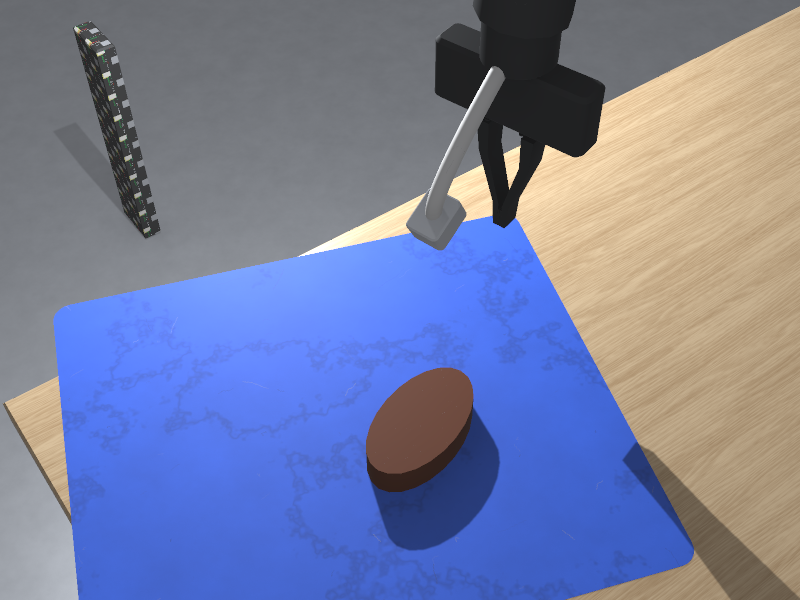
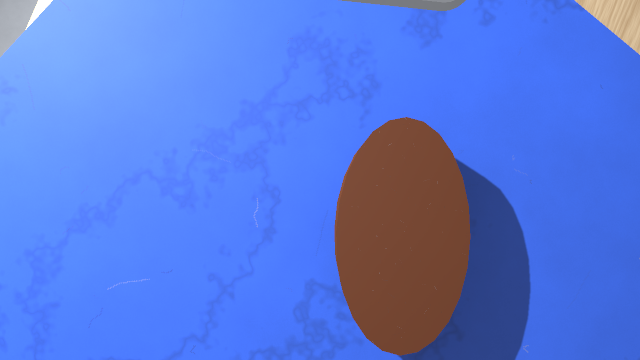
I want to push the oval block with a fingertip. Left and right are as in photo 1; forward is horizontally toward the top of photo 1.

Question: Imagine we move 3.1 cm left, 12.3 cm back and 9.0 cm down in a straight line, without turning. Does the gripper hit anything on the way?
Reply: Yes
